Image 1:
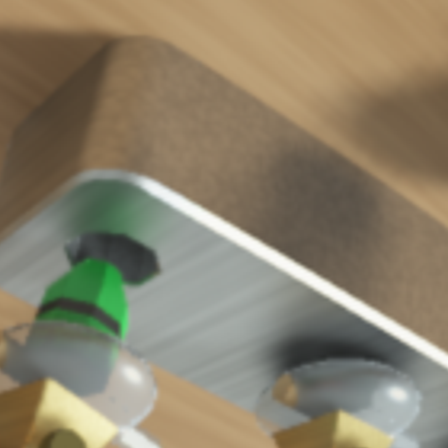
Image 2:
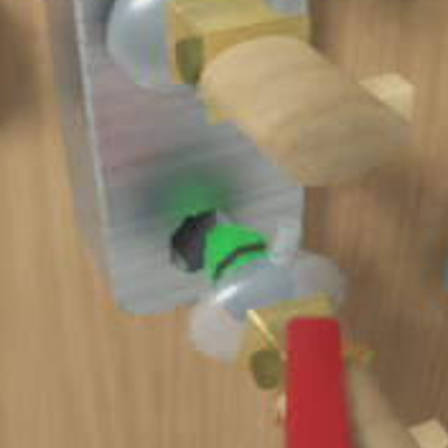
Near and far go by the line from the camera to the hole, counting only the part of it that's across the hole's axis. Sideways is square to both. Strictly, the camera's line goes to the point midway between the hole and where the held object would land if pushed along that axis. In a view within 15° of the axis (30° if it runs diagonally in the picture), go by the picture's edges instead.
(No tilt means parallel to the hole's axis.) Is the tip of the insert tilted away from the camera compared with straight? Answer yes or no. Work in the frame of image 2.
no
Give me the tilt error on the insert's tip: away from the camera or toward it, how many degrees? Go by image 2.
Toward the camera, 6.2°
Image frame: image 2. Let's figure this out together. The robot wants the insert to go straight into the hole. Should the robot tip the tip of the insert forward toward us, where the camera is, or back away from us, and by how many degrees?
Back away from us, 6.2 degrees.
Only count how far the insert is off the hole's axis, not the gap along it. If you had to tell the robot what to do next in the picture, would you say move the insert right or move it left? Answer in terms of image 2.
I'd say move it left.
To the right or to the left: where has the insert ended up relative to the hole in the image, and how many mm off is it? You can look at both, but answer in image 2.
To the right, 3 mm
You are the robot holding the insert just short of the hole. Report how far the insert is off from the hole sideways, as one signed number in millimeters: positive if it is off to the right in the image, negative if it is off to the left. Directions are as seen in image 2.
+3 mm
